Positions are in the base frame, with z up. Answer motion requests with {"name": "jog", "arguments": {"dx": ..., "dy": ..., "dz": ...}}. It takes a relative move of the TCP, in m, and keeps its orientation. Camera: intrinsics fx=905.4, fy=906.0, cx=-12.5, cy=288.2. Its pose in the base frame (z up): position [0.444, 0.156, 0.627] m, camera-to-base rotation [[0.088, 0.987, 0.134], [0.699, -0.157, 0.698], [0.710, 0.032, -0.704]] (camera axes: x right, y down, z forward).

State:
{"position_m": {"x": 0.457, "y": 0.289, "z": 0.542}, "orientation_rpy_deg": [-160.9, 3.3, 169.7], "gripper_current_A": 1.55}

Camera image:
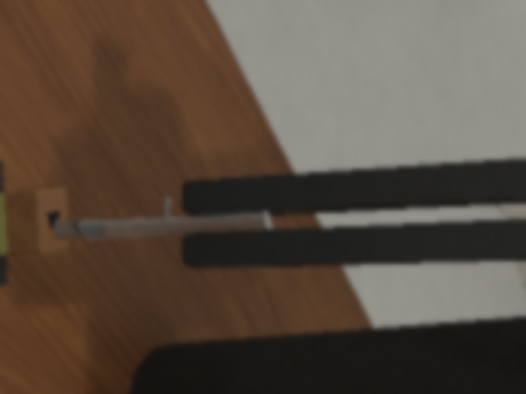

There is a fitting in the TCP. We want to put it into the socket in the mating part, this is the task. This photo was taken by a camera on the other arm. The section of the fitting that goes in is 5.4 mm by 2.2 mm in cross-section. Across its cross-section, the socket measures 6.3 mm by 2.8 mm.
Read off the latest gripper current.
1.55 A
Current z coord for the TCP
0.542
